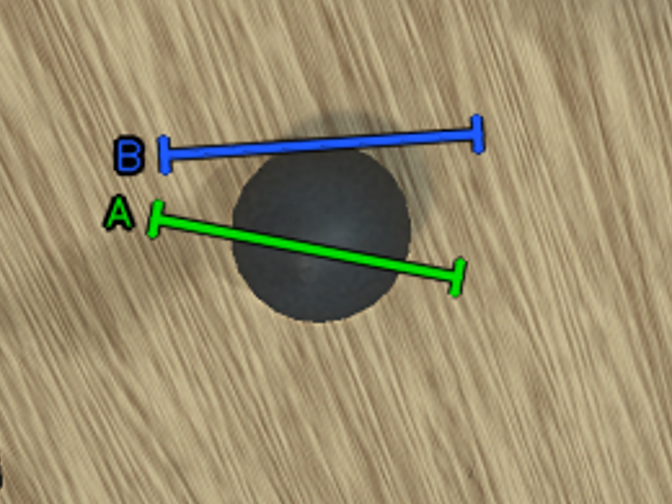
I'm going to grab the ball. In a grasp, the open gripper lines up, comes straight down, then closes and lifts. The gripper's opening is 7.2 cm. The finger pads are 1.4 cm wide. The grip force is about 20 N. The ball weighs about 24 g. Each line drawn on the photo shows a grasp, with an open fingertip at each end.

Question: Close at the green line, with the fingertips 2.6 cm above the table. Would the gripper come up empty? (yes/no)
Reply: no
